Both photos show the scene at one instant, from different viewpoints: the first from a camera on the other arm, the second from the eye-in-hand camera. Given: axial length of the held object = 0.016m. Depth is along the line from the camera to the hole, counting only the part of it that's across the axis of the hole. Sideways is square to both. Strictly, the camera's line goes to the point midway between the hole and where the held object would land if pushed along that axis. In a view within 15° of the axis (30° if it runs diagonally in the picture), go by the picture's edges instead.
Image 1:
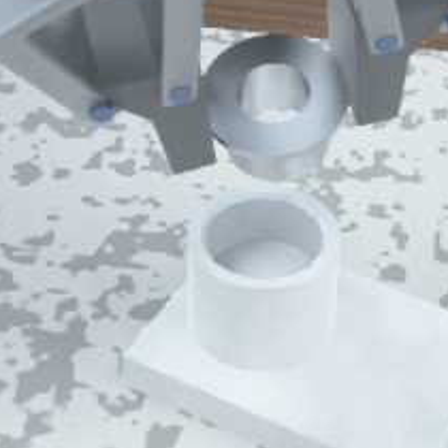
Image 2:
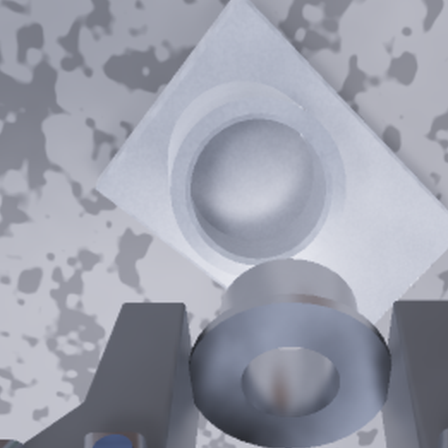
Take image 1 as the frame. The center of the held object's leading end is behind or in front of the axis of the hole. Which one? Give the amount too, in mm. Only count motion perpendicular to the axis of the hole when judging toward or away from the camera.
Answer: In front, 11 mm
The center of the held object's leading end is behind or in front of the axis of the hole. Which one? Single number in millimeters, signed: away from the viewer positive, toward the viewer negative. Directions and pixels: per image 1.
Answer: -11
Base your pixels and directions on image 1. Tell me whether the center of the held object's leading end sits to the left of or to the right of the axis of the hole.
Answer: Right
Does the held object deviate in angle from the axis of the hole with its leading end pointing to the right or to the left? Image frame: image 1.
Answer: Right
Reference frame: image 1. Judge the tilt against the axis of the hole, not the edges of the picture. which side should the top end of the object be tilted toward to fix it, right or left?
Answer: right
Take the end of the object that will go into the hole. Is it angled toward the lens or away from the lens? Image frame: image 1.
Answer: Away from the lens
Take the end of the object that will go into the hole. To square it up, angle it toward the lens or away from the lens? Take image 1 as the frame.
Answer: Toward the lens
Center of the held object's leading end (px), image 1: (278, 136)
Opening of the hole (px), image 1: (264, 234)
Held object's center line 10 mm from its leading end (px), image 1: (275, 110)
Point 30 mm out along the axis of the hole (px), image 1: (267, 137)
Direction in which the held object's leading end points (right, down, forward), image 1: [0.00, 0.57, 0.82]
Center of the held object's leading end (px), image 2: (289, 316)
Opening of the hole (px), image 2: (260, 193)
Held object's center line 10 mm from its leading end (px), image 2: (290, 356)
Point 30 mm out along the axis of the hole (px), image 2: (282, 236)
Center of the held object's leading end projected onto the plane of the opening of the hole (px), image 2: (259, 245)
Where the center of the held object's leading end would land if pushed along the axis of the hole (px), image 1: (272, 265)
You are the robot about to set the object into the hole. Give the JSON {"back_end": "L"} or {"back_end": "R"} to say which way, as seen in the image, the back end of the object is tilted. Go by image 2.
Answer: {"back_end": "L"}
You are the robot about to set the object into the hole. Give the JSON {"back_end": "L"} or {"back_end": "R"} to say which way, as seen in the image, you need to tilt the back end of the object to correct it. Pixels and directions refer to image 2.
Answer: {"back_end": "R"}
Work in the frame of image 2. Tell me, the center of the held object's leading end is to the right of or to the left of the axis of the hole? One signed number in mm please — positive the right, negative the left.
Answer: -5
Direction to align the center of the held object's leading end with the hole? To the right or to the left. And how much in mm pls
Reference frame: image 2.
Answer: Right, 5 mm
